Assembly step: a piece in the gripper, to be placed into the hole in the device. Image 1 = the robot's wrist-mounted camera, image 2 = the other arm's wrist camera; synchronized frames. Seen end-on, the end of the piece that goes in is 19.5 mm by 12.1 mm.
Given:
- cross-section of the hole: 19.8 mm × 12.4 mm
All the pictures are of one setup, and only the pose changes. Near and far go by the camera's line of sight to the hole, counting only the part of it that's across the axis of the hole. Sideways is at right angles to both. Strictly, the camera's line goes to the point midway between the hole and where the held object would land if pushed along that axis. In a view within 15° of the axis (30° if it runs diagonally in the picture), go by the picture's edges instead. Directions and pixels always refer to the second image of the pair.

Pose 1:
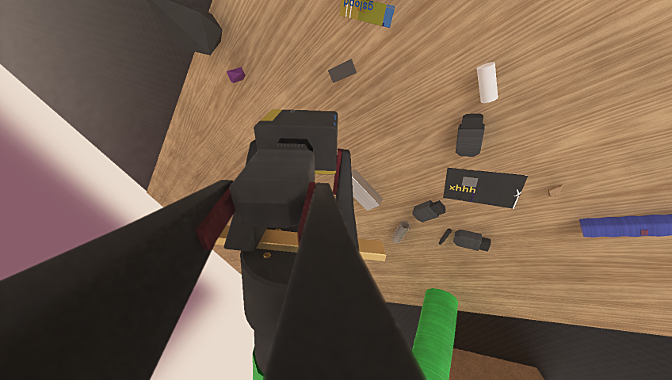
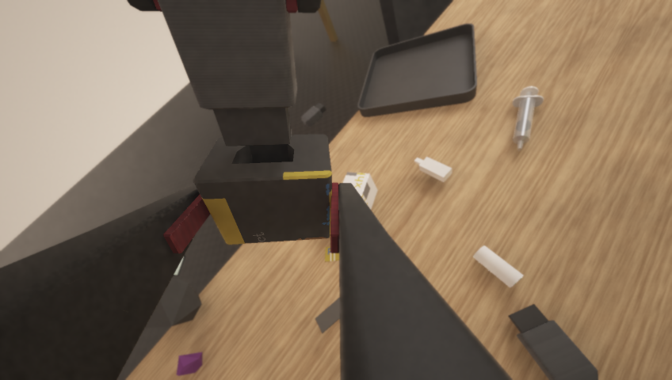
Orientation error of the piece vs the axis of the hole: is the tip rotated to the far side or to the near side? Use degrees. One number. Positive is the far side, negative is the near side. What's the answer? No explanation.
0

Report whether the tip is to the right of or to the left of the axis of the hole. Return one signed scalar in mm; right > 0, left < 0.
0.0

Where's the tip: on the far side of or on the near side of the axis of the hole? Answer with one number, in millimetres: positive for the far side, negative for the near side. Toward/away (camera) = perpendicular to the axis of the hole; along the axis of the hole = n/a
0.0

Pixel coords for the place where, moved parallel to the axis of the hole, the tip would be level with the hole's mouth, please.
(265, 152)

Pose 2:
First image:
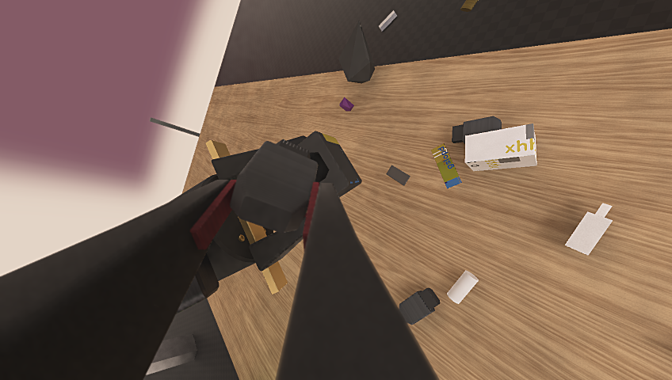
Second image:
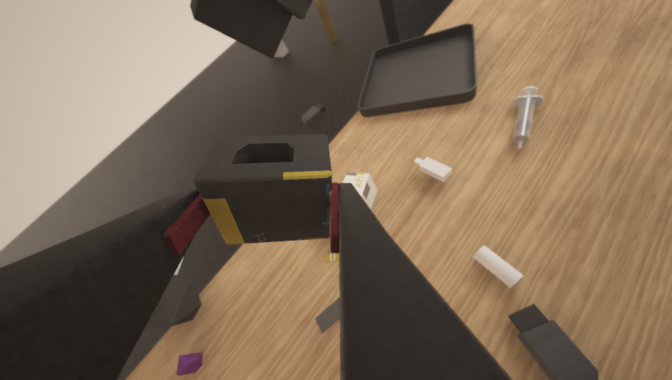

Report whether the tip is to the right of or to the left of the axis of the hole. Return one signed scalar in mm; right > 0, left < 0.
-1.1

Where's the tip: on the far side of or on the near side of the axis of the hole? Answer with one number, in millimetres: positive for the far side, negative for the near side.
+6.1

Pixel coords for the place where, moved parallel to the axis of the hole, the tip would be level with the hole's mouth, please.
(260, 144)

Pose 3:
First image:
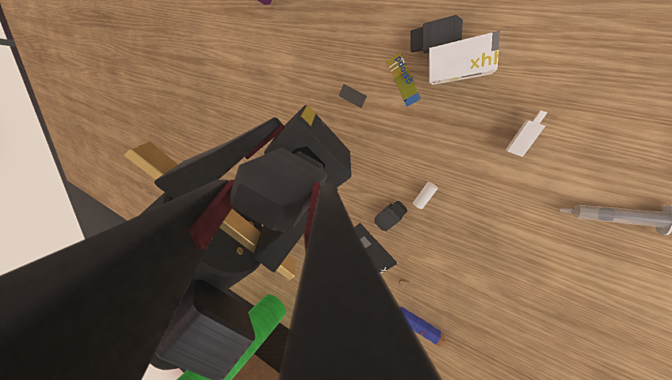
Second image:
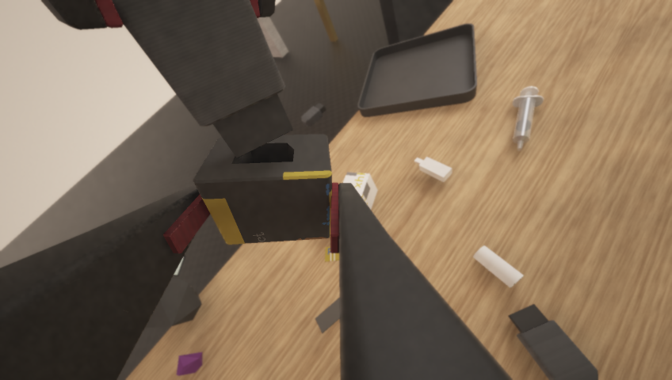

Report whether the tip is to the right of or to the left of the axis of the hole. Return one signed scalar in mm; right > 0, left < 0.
0.0

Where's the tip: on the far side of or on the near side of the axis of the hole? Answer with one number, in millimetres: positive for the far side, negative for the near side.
+0.1

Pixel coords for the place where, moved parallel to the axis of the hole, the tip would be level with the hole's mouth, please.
(265, 152)

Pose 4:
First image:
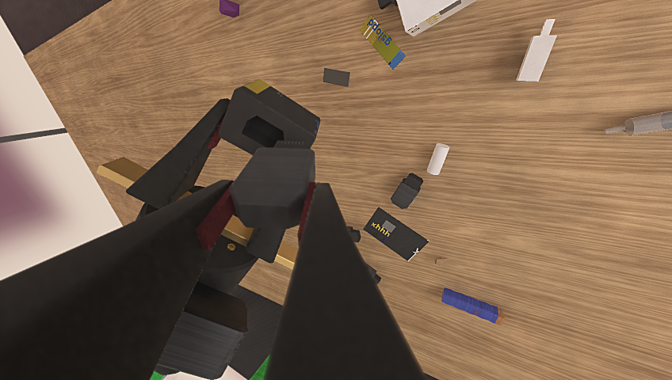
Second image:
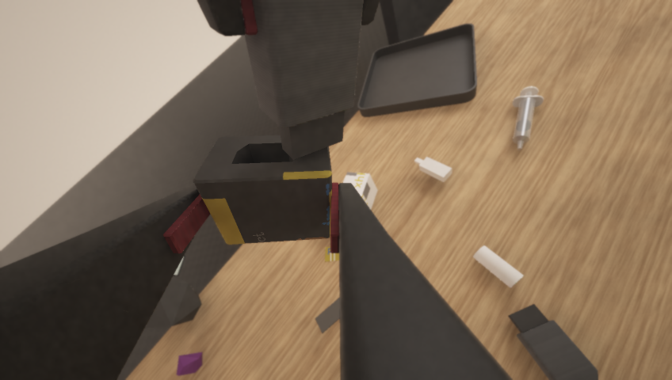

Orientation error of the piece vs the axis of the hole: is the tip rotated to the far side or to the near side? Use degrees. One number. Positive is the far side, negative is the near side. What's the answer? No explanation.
+3

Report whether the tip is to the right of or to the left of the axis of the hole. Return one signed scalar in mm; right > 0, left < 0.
+15.5

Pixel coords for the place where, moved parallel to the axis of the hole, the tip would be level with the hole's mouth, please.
(310, 150)

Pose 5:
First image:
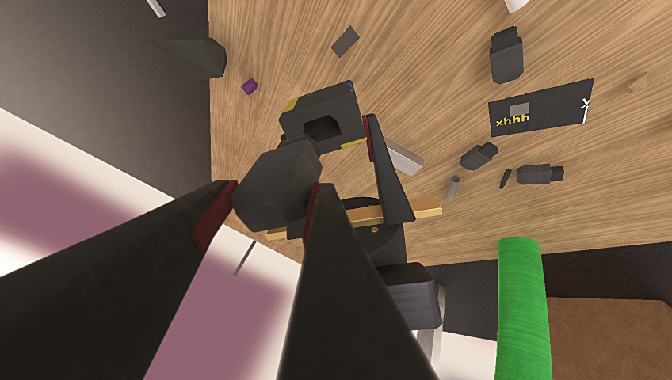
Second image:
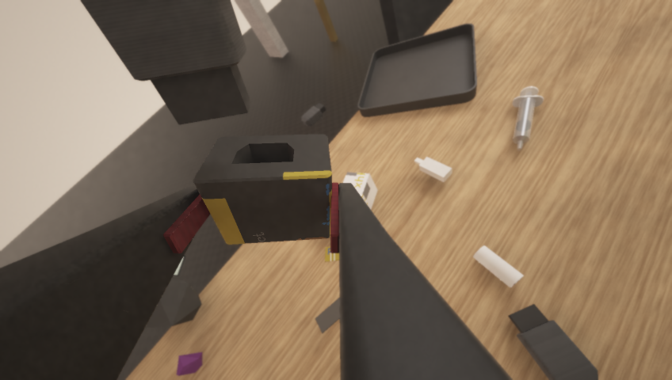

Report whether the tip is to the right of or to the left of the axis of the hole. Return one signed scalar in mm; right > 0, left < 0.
-10.2

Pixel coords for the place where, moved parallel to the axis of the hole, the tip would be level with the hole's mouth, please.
(233, 153)
